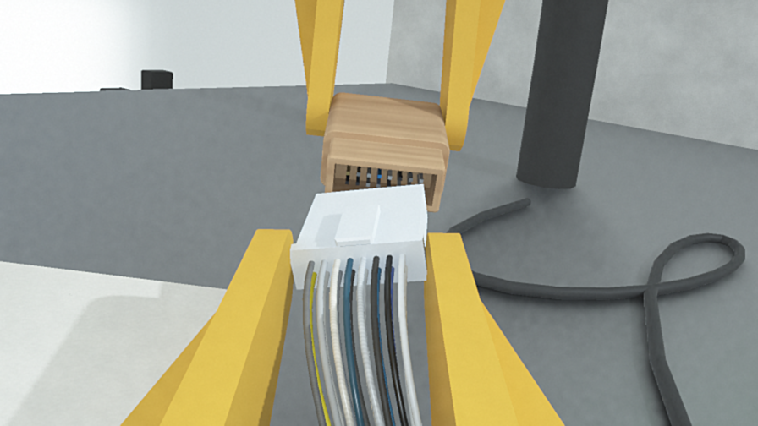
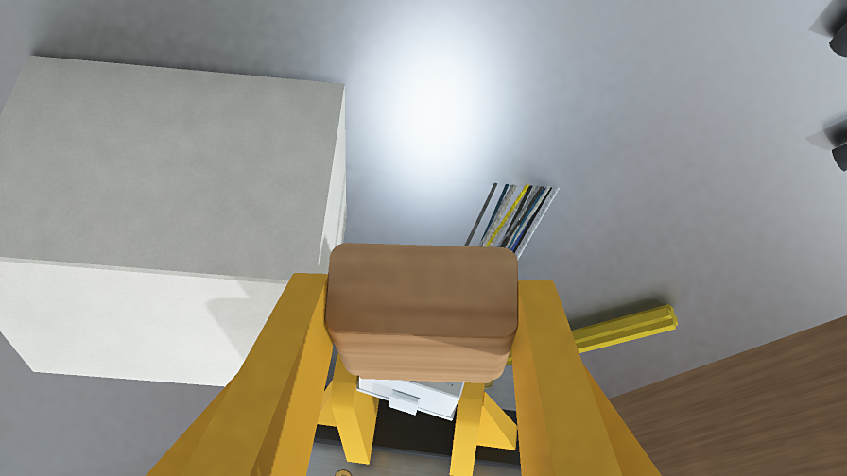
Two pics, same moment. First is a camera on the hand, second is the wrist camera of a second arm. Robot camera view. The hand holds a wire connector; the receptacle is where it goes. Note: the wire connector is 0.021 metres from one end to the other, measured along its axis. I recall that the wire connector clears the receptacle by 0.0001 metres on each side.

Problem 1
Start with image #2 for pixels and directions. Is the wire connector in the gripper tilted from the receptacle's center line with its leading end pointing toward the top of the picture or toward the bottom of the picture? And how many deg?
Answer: 0°
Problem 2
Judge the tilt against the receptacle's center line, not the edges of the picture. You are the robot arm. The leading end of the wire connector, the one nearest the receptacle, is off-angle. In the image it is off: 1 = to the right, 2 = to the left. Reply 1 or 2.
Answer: 1
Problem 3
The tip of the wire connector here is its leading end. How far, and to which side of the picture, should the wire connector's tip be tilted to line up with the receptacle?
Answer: 5° to the left
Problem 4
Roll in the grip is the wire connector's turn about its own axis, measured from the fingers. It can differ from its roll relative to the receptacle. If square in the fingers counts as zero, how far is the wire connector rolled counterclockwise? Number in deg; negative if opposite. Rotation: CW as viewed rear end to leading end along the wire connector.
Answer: +9
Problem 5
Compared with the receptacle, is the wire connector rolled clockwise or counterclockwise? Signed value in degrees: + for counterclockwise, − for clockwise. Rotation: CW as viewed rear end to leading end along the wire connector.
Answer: +15
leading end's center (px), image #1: (372, 204)
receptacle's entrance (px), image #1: (384, 185)
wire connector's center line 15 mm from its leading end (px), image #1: (362, 246)
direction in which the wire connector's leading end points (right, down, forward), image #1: [0.10, -0.45, 0.89]
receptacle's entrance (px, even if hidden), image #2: (425, 353)
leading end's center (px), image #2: (414, 365)
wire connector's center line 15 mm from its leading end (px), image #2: (410, 383)
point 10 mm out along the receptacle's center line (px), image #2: (426, 367)
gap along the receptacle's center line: 8.7 mm
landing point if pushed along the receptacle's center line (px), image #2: (413, 353)
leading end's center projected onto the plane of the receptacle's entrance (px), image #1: (373, 183)
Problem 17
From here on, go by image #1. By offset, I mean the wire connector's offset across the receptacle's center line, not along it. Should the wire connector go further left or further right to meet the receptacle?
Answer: right
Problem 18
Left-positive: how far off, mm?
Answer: 2.1 mm
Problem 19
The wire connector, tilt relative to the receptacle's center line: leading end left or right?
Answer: right
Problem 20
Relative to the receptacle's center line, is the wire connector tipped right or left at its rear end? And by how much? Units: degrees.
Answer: 5° left
